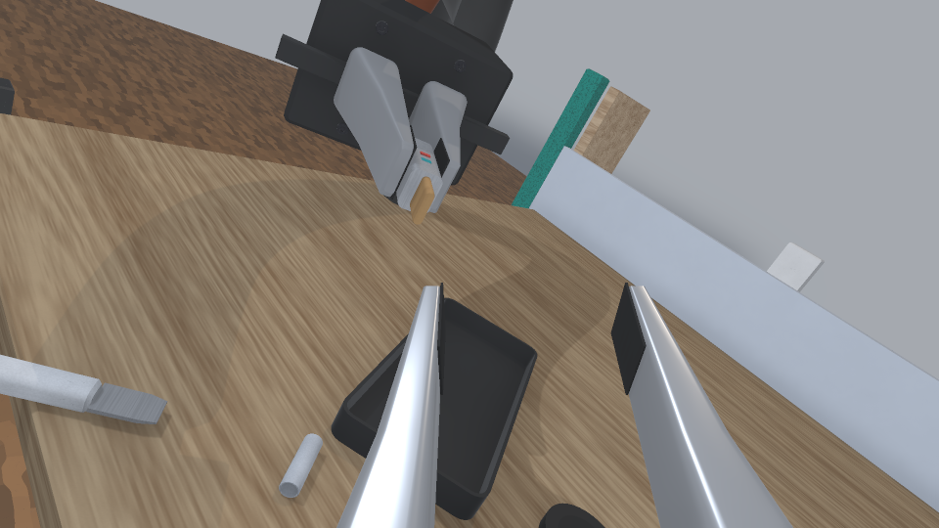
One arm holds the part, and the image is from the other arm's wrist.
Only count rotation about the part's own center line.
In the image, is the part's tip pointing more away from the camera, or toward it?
toward
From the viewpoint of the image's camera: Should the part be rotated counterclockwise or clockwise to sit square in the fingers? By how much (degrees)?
0°
